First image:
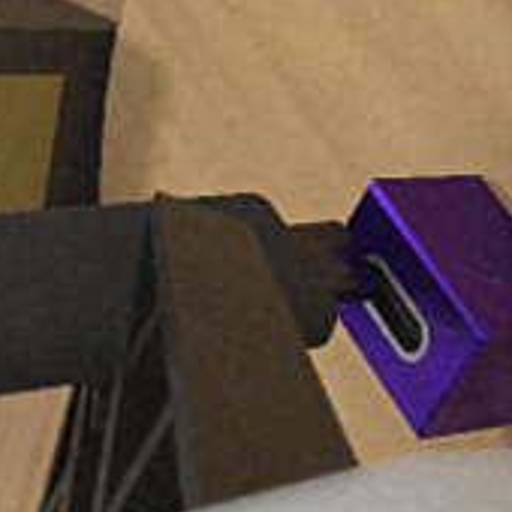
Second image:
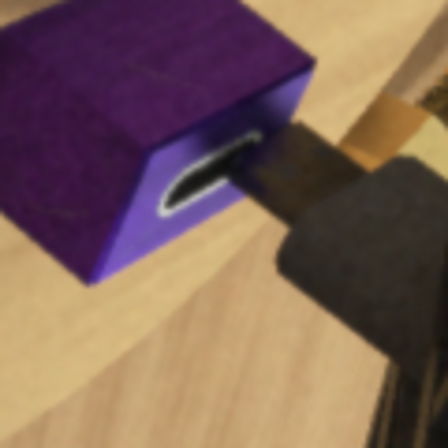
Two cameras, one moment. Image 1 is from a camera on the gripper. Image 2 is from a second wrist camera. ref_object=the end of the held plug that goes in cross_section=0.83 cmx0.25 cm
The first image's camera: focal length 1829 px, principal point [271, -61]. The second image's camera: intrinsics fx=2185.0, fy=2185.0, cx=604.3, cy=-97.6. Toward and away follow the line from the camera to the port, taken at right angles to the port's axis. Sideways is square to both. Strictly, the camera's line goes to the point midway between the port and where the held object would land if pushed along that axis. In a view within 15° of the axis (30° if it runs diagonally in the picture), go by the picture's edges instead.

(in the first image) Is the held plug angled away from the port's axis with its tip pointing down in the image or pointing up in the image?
Up
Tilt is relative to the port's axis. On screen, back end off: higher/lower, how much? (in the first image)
Lower, 2°
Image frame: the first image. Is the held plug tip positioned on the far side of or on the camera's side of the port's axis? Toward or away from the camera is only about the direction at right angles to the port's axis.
Far side
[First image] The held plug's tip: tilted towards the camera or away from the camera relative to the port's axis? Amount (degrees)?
Towards, 2°
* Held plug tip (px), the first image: [357, 259]
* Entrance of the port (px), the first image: [391, 307]
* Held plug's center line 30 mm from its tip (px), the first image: [38, 296]
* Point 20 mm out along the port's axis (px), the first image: [189, 327]
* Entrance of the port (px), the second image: [210, 172]
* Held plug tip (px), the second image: [261, 147]
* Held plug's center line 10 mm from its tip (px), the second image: [377, 234]
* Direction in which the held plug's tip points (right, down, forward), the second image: [-0.80, -0.53, 0.29]
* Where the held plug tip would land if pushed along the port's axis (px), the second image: [259, 146]
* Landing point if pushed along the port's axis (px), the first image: [358, 259]
